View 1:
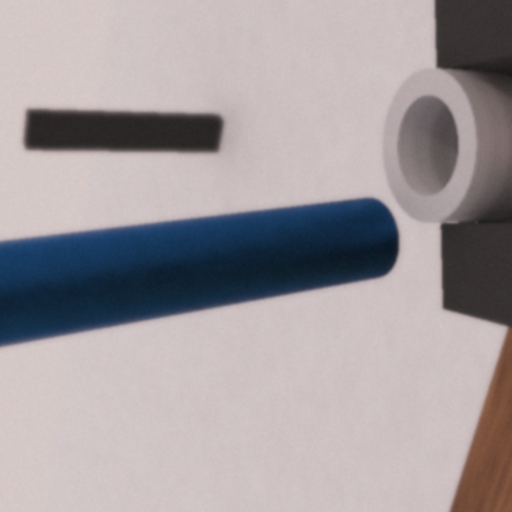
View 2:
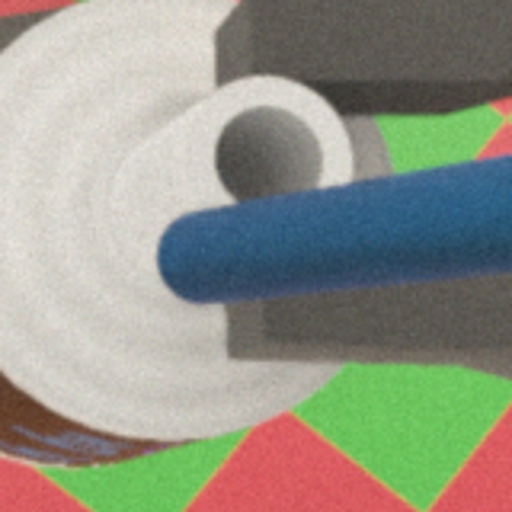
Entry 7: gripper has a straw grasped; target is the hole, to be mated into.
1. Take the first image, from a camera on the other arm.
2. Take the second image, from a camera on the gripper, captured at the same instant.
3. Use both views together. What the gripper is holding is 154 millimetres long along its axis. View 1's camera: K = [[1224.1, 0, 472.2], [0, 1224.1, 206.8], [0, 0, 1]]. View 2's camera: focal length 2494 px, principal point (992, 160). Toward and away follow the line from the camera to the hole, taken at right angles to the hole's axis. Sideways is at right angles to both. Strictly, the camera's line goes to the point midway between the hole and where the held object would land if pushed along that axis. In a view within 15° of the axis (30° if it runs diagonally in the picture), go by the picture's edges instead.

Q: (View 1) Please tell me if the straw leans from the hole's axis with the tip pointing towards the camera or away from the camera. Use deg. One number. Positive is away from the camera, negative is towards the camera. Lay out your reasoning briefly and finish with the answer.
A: If it were straight, the straw would be seen about 55° from end-on
It's seen about 49° from end-on
Its rear end leans 55 - 49 = 6° towards the camera, so its tip points away from the camera
Final answer: 6

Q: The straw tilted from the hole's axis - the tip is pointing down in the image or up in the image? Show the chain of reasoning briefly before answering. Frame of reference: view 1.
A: Tip at (372, 237)
30 mm back along its center line: (140, 272)
If it were straight, that would be at (123, 246)
The difference has a component of 25.0 px down in the image
At about 10.14 px/mm, that's 25.0 / 10.14 = 2.5 mm
Its rear end leans asin(2.5 / 30) = 5° that way, so its tip points up in the image
Final answer: up

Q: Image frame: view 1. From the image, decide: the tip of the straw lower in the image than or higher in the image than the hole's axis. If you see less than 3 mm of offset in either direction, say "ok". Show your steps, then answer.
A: Tip at (372, 237), hole at (427, 145)
Gap along the axis ≈ 2.2 mm
Pushed straight in, it lands at (388, 237)
Its miss has a component of 91.2 px down in the image
Scale that way ≈ 8.8 px/mm
Offset = 91.2 / 8.8 = 10.4 mm
Final answer: lower

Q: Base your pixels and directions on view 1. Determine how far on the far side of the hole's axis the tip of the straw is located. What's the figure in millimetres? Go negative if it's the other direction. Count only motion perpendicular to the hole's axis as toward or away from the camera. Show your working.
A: View 1: tip at (372, 237), hole at (427, 145)
View 2: tip at (202, 257), hole at (269, 159)
Let g be the gap along the axis, d the offset away from view 1's camera, and s the offset downward in view 1
s ≈ 10.4 mm
In view 1 it looks 6.1 mm out along the axis: 0.8 g + 0.6 d - 0.03 s = 6.1
In view 2 it looks -10.4 mm out along the axis: 0.33 g - 0.81 d - 0.48 s = -10.4
Solving: g = 2.3 mm, d = 7.6 mm
Final answer: 7.6
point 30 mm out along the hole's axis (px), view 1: (177, 139)
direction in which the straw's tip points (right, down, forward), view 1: [0.70, -0.10, 0.71]
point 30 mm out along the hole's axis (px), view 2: (365, 104)
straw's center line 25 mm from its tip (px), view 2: (307, 242)
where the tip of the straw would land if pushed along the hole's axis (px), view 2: (196, 260)

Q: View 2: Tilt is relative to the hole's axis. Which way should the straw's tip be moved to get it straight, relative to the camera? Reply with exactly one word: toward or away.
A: away

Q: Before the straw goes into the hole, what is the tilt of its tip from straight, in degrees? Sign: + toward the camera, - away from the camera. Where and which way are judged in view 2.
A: +3°

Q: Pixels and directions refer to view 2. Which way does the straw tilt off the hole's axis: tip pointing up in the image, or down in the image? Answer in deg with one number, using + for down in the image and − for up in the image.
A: -7

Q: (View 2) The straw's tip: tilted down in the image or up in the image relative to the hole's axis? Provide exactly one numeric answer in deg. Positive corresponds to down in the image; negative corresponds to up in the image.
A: -7
